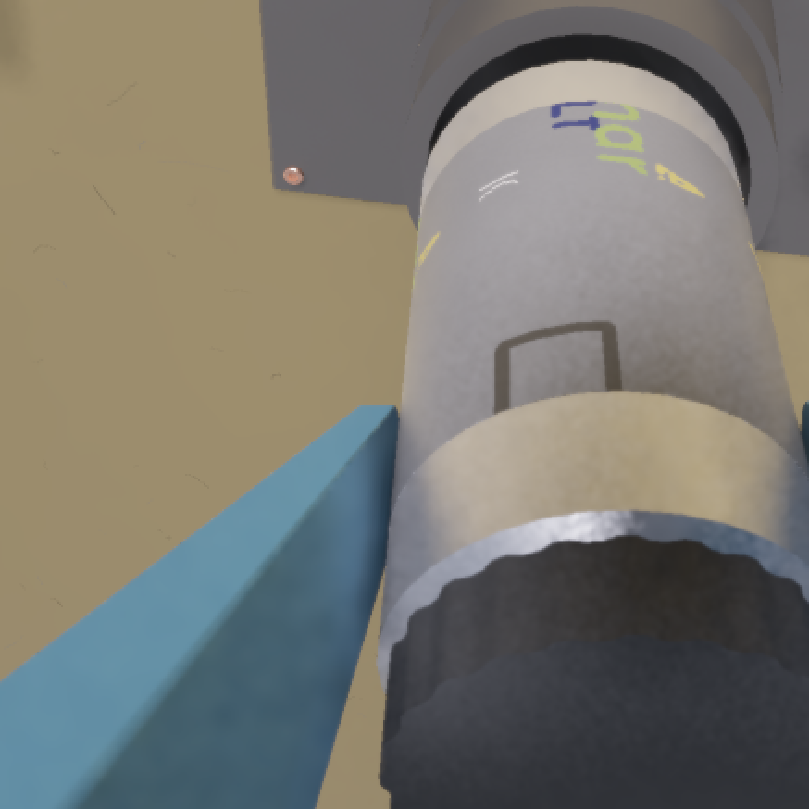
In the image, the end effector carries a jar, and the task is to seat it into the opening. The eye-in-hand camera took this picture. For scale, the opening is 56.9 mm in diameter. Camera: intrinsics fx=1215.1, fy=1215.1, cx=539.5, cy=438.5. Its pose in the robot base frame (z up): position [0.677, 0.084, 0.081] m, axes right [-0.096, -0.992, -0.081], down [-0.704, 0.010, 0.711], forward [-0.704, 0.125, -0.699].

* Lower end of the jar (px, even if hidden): (578, 200)
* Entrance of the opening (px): (587, 185)
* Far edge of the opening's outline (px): (574, 310)
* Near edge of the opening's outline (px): (602, 35)
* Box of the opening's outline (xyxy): [427, 34, 750, 311]
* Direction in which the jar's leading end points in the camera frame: [-0.02, -0.70, 0.72]
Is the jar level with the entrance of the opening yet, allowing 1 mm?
No
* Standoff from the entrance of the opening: 9.3 mm
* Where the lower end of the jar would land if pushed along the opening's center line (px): (582, 169)
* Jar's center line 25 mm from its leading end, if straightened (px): (569, 293)
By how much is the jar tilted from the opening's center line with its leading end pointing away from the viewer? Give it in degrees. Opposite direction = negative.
2
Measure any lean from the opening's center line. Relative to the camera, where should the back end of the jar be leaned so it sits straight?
Away from the camera
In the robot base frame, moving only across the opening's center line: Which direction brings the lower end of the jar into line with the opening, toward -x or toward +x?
-x
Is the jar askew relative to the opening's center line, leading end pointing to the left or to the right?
Left
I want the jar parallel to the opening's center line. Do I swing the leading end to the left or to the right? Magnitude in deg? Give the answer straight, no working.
5° right
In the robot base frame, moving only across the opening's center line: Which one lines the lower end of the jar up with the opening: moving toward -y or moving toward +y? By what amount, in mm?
0.6 mm -y
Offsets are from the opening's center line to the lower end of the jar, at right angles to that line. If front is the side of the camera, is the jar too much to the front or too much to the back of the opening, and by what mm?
Too much to the front, 3.1 mm.
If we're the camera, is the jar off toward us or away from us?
toward us
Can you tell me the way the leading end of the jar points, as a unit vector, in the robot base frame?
[-0.01, 0.10, -1.00]
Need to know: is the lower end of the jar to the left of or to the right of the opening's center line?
Left
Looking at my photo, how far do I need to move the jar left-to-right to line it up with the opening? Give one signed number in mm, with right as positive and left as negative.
+1.1 mm
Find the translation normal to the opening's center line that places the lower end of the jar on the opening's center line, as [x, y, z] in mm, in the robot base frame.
[-3.3, -0.6, 0.0]
